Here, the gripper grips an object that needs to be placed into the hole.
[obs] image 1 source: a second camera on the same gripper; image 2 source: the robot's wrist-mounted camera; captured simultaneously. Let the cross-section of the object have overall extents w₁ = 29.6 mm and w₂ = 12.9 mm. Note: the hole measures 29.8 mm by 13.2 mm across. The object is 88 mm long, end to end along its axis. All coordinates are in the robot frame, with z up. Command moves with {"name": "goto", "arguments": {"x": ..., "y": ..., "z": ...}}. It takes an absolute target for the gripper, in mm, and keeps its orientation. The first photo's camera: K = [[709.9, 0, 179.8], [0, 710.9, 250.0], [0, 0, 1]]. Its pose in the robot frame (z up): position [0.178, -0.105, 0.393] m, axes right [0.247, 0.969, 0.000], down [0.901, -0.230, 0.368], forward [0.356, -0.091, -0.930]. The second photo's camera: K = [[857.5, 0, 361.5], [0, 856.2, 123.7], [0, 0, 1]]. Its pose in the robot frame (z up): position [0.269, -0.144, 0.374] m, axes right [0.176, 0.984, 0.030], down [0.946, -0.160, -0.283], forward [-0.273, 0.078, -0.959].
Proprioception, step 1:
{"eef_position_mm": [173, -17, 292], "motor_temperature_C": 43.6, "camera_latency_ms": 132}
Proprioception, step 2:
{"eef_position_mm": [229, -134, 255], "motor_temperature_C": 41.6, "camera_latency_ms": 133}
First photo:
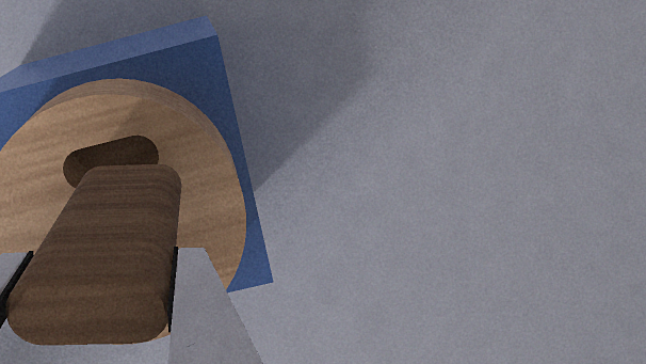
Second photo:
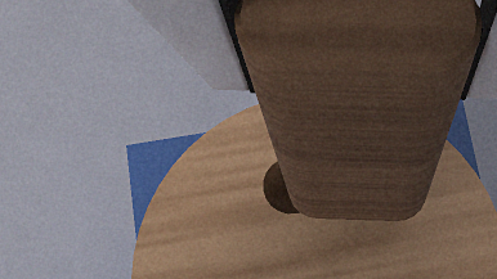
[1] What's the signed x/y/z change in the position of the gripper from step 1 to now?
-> [56, -117, -37]
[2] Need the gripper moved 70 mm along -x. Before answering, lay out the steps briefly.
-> Now at [229, -134, 255]
Move by [-70, 0, 0]
x: 229 - 70 = 159
y: -134 + 0 = -134
z: 255 + 0 = 255
Answer: {"name": "goto", "arguments": {"x": 159, "y": -134, "z": 255}}
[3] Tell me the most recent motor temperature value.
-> 41.6 C
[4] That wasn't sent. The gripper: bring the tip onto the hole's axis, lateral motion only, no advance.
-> {"name": "goto", "arguments": {"x": 223, "y": -140, "z": 255}}
